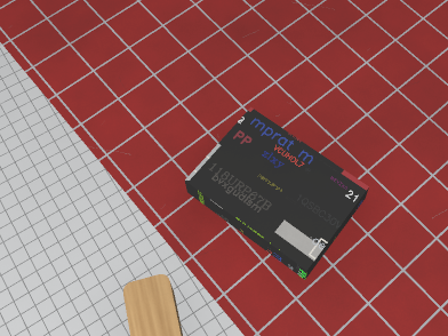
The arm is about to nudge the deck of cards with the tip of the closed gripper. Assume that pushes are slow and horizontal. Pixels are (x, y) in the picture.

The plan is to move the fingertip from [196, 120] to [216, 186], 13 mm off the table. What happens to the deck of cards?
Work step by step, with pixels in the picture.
In the picture, it goes mostly down.
The center of mass is at [276, 189].
The push's line passes left of the center of mass.
Pushing down, left of the center of mass, turns it counterclockwise.
Answer: It slides, and turns counterclockwise by about 15° (seen from above).
